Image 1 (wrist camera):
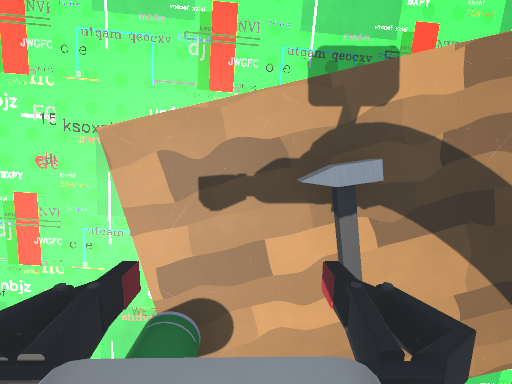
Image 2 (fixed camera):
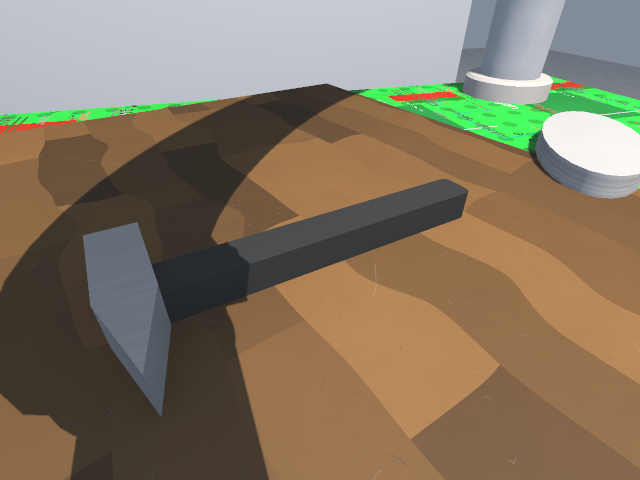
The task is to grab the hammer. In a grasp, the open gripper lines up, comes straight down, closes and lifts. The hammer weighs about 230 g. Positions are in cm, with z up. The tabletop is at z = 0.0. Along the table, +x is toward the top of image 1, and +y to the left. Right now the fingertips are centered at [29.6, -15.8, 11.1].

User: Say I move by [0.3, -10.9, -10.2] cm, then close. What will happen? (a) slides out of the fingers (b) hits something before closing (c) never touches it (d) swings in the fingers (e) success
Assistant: e
